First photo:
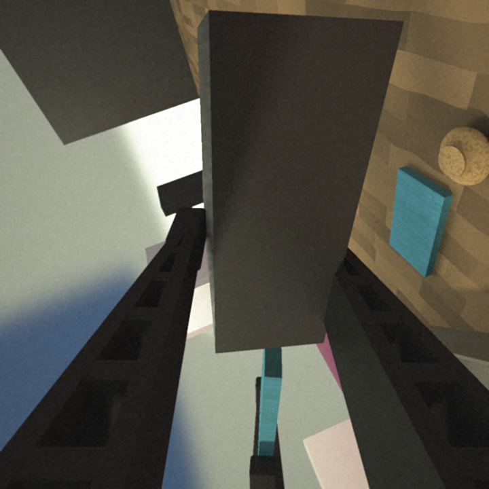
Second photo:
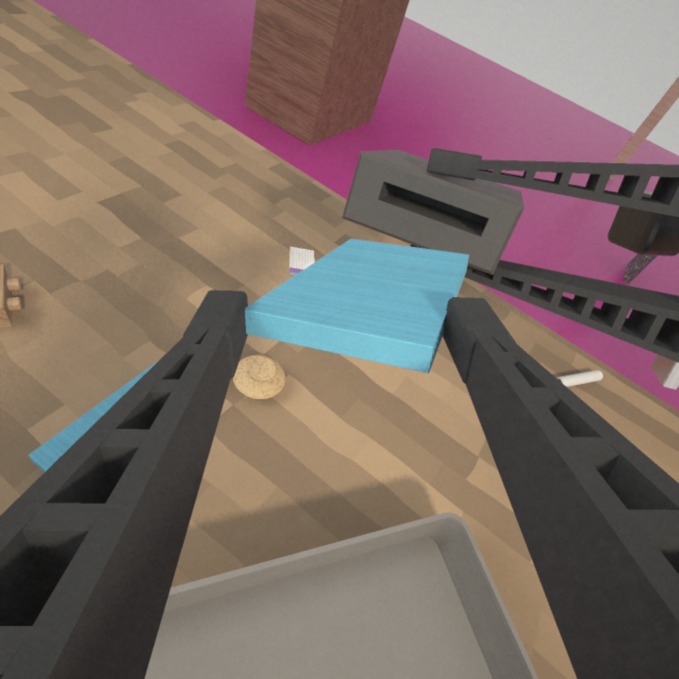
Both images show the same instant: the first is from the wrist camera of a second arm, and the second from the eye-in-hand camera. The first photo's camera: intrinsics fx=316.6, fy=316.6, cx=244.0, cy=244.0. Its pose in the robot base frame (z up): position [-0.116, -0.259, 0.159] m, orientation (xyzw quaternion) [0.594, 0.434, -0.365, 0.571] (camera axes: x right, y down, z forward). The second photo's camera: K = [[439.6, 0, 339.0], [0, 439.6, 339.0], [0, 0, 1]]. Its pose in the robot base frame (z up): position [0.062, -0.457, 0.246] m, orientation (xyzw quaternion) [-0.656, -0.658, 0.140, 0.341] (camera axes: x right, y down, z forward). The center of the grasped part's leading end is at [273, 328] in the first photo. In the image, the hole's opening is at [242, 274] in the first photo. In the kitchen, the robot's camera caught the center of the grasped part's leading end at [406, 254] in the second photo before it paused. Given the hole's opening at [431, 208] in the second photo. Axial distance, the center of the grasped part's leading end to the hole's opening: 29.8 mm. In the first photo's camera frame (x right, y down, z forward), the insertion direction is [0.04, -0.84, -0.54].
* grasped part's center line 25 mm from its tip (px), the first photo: [270, 365]
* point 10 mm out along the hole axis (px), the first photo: [241, 294]
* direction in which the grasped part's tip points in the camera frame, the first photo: [0.01, -0.84, -0.54]
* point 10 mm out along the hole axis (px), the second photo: [427, 211]
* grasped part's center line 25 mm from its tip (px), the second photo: [391, 272]
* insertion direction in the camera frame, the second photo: [0.34, -0.38, 0.86]
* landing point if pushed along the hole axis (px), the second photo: [420, 240]
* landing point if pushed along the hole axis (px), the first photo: [280, 272]
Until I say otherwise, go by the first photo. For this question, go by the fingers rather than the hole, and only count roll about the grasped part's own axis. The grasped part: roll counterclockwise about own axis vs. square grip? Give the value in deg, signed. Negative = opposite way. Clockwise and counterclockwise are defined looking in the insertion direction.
0
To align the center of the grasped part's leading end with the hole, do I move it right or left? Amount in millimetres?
14.0 mm left
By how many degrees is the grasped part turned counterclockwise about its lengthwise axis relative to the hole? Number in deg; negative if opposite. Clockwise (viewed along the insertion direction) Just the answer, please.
13
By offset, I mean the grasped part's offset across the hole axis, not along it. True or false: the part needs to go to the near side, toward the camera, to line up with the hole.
True
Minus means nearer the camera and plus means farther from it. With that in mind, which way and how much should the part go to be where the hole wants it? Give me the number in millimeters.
-3.2 mm
